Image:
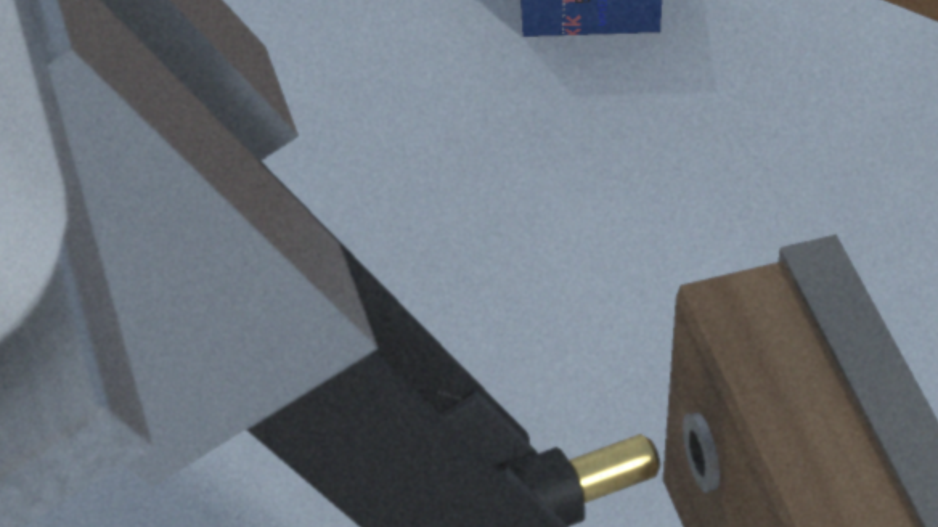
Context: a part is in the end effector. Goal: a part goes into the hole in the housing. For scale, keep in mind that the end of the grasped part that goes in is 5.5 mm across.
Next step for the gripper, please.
Swing the part's tail end 6° up in the image and 3° farther from the camera, pivoting on its tip. Move the part 1.2 mm down in the image and 0.7 mm closer to the camera. Then guide it straight in.
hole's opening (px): [697, 453]
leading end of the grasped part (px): [653, 453]
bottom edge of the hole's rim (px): [703, 477]
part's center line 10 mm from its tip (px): [576, 481]
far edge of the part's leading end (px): [649, 454]
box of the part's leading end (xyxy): [646, 438, 660, 468]
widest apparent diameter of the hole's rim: 49 px
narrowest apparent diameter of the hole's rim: 12 px
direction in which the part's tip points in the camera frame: [0.92, -0.32, 0.24]
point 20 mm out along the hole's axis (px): [536, 493]
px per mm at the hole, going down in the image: 8.5
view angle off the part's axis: 73°
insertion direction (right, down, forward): [0.96, -0.23, 0.18]
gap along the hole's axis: 5.0 mm
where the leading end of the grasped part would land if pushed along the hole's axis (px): [693, 443]
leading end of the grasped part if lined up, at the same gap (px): [657, 463]
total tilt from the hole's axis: 7°
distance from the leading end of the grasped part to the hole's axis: 1.4 mm
